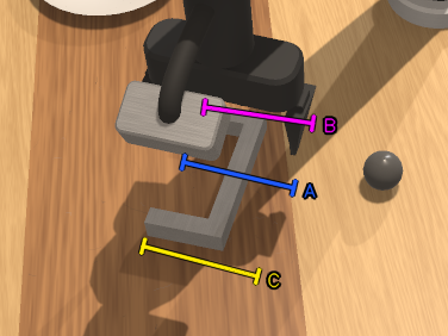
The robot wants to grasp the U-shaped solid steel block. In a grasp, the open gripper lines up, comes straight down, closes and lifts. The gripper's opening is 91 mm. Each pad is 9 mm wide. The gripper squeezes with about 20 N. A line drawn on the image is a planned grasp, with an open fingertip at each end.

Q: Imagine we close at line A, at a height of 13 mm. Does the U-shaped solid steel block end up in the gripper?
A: Yes
